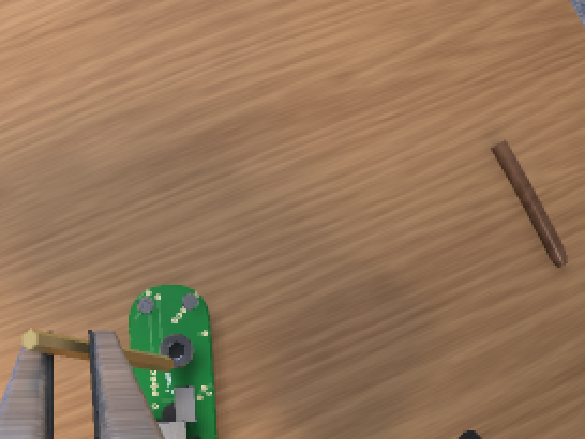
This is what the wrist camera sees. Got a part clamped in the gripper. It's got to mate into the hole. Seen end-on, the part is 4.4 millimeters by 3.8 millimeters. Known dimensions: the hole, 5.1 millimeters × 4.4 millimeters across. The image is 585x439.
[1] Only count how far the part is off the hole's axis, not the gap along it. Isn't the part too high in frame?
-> No
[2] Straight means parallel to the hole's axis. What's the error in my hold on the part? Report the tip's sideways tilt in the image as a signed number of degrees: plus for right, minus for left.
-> 28°
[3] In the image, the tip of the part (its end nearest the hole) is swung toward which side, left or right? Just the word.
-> right
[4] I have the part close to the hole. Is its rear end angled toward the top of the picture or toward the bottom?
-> Top
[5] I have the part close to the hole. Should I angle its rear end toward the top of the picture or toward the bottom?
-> Bottom
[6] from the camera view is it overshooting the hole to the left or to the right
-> to the left
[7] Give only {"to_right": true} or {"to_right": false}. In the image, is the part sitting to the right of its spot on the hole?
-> {"to_right": false}
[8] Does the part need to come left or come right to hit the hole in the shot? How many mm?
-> Right, 2.3 mm
